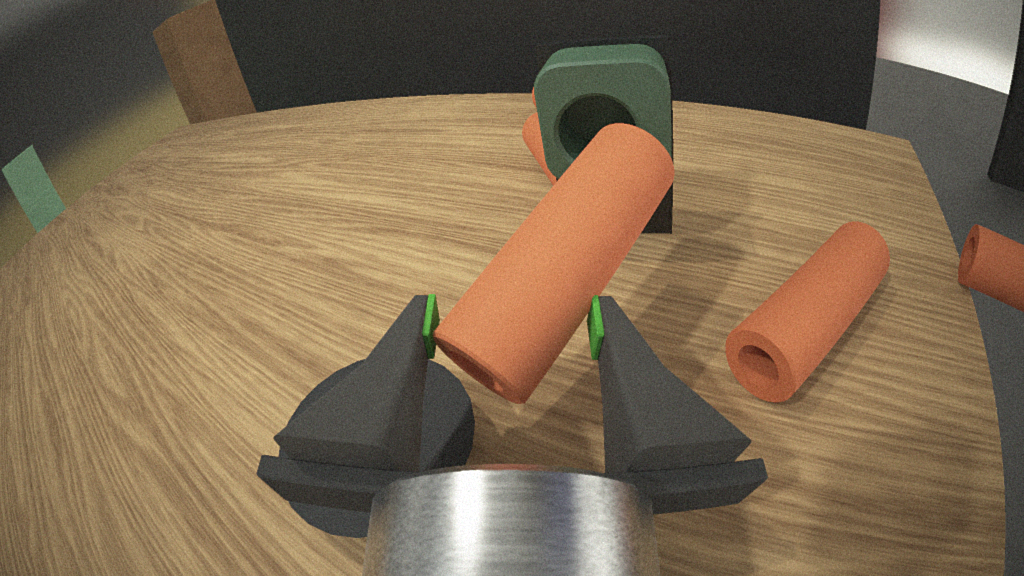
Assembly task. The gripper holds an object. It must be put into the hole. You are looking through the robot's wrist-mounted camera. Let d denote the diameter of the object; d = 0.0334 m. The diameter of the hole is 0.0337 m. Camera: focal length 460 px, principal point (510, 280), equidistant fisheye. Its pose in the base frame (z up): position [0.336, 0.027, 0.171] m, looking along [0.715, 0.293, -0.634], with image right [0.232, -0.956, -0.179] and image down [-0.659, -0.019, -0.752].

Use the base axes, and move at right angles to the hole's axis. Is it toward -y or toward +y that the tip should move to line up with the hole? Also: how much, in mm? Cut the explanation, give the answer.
15.5 mm +y
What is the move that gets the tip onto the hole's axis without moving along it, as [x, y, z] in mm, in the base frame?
[0.0, 15.5, 0.6]
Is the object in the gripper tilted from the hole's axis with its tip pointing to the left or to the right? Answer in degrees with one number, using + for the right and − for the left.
23
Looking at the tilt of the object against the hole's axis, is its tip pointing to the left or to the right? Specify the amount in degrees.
23° right
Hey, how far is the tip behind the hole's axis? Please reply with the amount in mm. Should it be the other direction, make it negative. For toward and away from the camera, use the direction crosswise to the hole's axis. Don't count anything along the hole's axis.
-1.9
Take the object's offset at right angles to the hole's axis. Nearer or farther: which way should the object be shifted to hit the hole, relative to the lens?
Farther
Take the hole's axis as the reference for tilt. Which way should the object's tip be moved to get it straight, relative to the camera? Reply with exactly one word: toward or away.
away
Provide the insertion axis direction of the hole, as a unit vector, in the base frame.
[1.00, 0.00, 0.00]
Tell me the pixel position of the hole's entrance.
(597, 134)
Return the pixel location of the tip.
(633, 160)
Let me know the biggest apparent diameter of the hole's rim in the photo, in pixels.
80
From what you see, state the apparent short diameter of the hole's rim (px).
71
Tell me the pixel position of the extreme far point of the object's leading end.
(634, 191)
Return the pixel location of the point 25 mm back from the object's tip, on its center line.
(601, 204)
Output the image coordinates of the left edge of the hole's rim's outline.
(557, 130)
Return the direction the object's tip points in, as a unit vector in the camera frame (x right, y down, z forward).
[0.58, -0.74, 0.34]
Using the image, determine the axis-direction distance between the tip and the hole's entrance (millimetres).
24.2
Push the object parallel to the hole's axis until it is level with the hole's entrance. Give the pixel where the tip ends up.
(633, 134)
